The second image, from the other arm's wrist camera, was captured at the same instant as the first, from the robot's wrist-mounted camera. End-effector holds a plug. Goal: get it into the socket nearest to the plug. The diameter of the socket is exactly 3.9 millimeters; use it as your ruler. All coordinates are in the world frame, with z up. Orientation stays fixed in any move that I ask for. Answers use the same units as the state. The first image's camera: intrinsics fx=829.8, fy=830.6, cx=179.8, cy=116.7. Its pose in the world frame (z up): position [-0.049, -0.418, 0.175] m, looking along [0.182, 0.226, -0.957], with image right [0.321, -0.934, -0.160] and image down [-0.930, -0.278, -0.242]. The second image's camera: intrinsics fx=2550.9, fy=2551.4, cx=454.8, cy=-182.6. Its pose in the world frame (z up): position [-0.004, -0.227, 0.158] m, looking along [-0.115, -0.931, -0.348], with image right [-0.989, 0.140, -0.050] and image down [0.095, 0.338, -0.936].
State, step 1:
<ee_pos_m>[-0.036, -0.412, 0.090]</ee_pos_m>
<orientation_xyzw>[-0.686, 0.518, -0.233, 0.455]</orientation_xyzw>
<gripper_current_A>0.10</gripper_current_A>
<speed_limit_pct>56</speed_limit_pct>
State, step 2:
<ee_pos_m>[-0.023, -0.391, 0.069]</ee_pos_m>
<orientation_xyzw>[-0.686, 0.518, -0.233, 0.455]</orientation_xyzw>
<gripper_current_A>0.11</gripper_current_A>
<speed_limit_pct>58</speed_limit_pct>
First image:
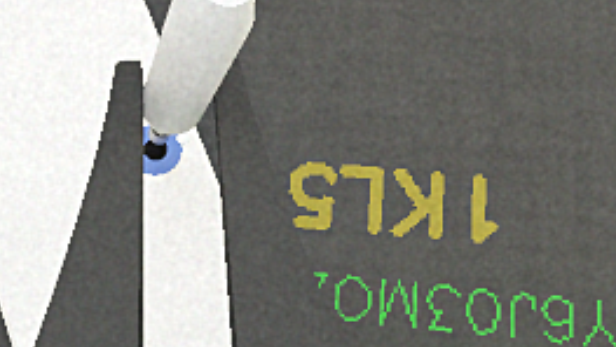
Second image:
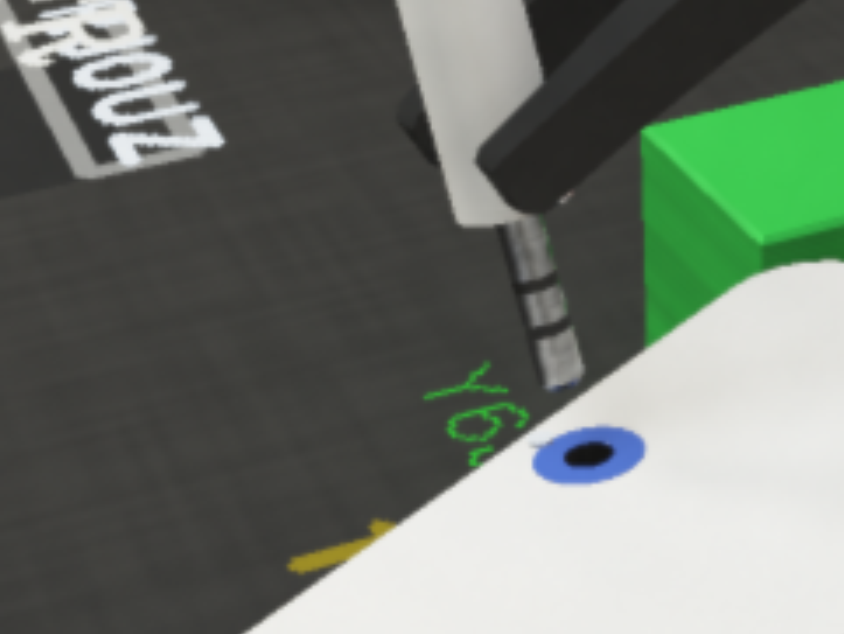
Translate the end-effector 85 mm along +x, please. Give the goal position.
[0.062, -0.391, 0.069]
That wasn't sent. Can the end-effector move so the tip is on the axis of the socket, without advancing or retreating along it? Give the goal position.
[-0.024, -0.391, 0.069]
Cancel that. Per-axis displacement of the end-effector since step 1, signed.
[0.013, 0.021, -0.021]
